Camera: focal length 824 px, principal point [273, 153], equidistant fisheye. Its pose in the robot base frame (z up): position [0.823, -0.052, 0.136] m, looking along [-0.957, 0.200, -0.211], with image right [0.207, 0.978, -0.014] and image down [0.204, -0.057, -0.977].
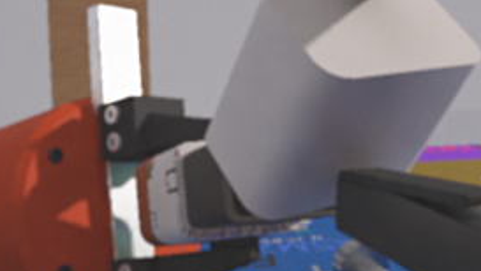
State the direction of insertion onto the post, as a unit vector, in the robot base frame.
[-0.90, -0.28, -0.33]
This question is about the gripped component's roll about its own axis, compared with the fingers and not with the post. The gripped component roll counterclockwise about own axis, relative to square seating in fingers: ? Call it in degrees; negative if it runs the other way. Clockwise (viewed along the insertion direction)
+9
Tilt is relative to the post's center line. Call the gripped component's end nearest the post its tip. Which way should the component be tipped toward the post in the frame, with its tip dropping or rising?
rising
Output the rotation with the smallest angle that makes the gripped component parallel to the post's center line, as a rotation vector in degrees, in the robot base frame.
[-9, 32, -3]
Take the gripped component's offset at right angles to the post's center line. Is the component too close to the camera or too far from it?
Too close
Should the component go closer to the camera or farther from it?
Farther
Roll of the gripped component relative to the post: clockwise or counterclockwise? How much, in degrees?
Counterclockwise, 10 degrees
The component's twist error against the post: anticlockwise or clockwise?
The twist error is anticlockwise.
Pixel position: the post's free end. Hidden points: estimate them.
[289, 175]
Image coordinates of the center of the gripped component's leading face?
[306, 159]
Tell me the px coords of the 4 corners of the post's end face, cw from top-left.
[218, 135], [345, 131], [355, 212], [226, 223]
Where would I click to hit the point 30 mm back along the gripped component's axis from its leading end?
[369, 41]
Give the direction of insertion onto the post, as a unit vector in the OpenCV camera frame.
[-0.45, 0.16, 0.88]
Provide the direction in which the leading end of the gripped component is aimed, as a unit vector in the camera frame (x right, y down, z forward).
[-0.33, 0.68, 0.65]
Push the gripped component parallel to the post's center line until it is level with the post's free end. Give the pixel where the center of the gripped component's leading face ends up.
[247, 177]
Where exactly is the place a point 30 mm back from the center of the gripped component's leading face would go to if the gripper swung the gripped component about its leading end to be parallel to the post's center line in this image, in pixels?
[396, 132]
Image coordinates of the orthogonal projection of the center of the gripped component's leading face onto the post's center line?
[351, 157]
